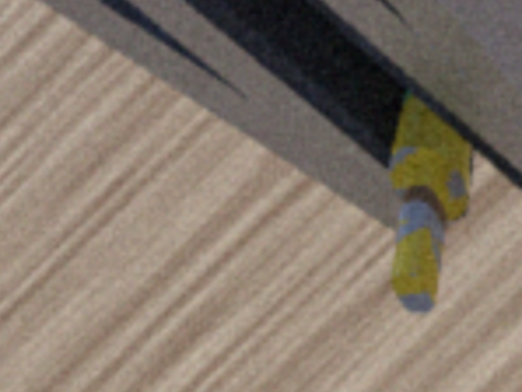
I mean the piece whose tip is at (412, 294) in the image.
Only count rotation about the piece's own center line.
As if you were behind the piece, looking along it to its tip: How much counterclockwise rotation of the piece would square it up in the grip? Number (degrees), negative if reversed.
-19
